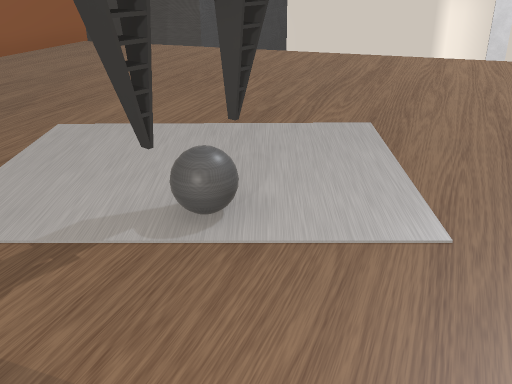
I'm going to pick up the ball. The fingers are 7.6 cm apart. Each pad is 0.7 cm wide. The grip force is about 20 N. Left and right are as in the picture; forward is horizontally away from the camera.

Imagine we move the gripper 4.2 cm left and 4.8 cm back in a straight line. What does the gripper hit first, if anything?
Nothing
